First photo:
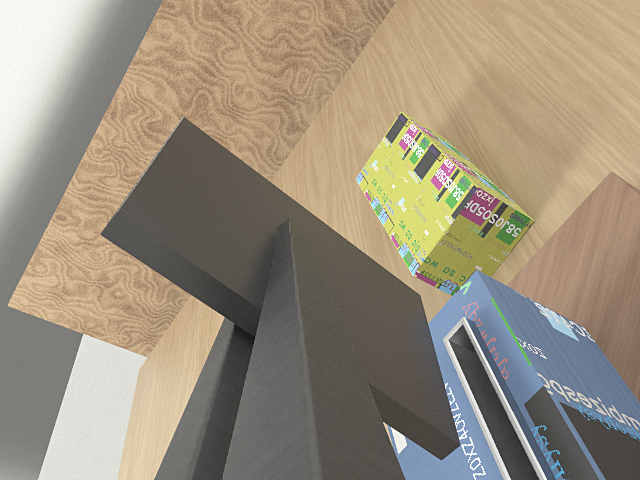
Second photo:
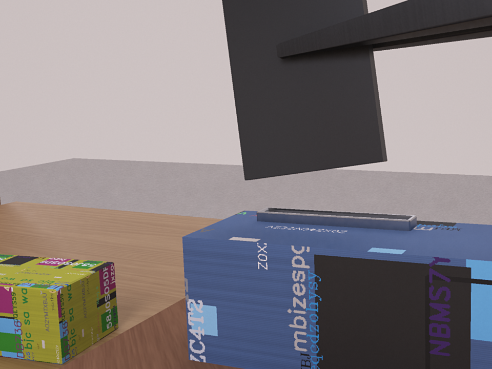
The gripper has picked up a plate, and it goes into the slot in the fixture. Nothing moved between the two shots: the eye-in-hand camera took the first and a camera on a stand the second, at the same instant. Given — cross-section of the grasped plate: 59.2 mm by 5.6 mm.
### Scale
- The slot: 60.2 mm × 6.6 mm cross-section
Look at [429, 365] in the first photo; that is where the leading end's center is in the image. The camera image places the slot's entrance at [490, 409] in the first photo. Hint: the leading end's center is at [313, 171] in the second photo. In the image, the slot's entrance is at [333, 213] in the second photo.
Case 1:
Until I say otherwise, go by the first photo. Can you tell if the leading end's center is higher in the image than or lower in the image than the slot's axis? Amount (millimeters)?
4.1 mm higher

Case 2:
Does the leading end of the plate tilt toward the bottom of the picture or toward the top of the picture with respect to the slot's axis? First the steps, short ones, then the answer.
Leading end at [429, 365]
50 mm back along its center line: [272, 252]
If it were straight, that would be at [257, 288]
The difference has a component of 40.2 px toward the top of the picture
At about 4.47 px/mm, that's 40.2 / 4.47 = 9.0 mm
Its back end leans asin(9.0 / 50) = 10° that way, so its leading end points toward the bottom of the picture
So: down

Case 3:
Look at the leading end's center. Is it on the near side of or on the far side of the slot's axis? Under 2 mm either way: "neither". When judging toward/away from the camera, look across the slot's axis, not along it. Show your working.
The first photo: leading end at [429, 365], slot at [490, 409]
The second photo: leading end at [313, 171], slot at [333, 213]
Let g be the gap along the axis, d the offset away from the first photo's camera, and s the offset downward in the first photo
s ≈ -4.1 mm
In the first photo it looks 17.1 mm out along the axis: 0.75 g + 0.66 d + 0.01 s = 17.1
In the second photo it looks -7.7 mm across the axis (right is positive): -0.98 d + 0.21 s = -7.7
Solving: g = 16.7 mm, d = 7.0 mm
So: far side

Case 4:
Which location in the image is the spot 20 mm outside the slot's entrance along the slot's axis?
[429, 383]

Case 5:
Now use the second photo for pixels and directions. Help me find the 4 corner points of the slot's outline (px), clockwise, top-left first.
[261, 211], [268, 208], [411, 215], [406, 219]

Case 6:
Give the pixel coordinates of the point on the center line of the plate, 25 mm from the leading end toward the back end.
[305, 109]

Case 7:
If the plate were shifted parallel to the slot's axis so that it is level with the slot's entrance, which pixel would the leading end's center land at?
[314, 212]

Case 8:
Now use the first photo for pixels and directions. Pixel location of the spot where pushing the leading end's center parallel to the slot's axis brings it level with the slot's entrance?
[478, 386]
